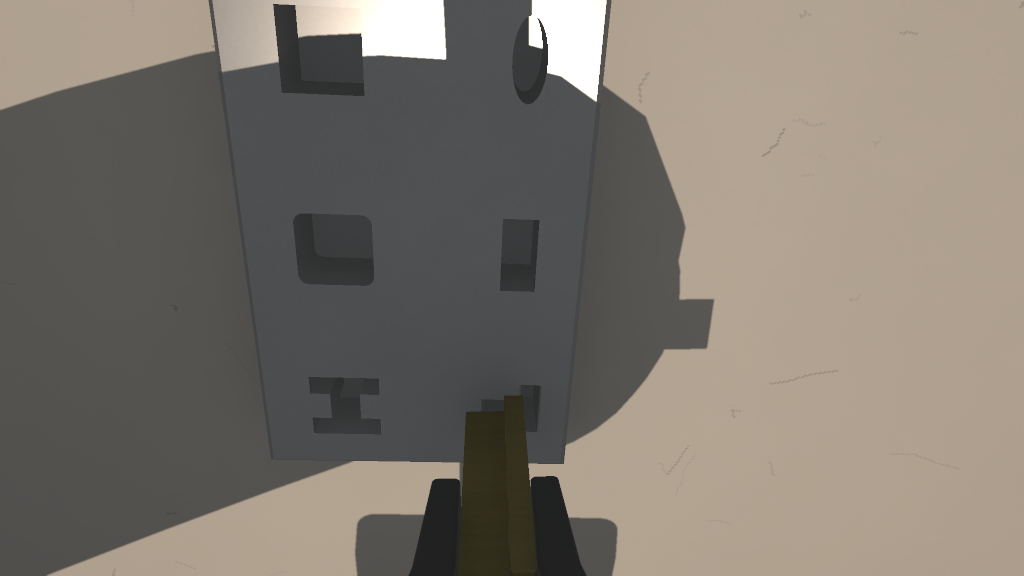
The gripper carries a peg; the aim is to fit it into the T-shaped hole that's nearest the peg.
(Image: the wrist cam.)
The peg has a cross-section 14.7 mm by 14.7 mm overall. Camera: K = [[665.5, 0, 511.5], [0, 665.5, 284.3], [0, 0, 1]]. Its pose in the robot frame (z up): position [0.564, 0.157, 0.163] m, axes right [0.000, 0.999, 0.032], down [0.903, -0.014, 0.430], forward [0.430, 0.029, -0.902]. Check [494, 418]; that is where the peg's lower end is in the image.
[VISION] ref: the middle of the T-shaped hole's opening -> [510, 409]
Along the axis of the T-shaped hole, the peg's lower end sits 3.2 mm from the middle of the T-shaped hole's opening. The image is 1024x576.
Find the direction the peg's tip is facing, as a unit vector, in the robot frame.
[0.00, 0.00, -1.00]

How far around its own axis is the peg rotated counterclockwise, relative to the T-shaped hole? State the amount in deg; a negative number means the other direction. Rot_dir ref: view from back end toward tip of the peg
3

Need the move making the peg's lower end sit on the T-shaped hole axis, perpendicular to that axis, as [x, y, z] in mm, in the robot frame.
[-0.3, 4.3, 0.0]

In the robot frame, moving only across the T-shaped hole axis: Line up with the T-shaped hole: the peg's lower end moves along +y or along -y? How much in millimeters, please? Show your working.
Move right ≈ 4.3 mm, along [-0.02, 1.00, 0.00]
Move to the far side ≈ -0.2 mm, along [1.00, 0.02, 0.00]
y: 4.3 × 1.0 + -0.2 × 0.02 = 4.3 mm
=> +y, 4.3 mm

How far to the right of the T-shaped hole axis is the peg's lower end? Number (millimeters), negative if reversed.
-4.3

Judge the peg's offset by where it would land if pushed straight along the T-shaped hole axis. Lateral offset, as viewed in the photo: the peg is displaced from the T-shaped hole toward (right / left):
Left

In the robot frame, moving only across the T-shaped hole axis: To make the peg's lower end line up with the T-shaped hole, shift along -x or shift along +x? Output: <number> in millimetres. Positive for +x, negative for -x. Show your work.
Move right ≈ 4.3 mm, along [-0.02, 1.00, 0.00]
Move to the far side ≈ -0.2 mm, along [1.00, 0.02, 0.00]
x: 4.3 × -0.02 + -0.2 × 1.0 = -0.3 mm
=> -0.3

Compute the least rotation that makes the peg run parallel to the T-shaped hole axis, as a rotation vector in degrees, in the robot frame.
[0, 0, 0]

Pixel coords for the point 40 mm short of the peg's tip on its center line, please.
[496, 536]

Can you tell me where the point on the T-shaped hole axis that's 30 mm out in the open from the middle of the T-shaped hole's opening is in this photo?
[514, 489]

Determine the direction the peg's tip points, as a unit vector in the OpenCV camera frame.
[-0.03, -0.43, 0.90]

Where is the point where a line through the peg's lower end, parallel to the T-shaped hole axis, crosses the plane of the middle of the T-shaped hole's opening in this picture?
[494, 410]
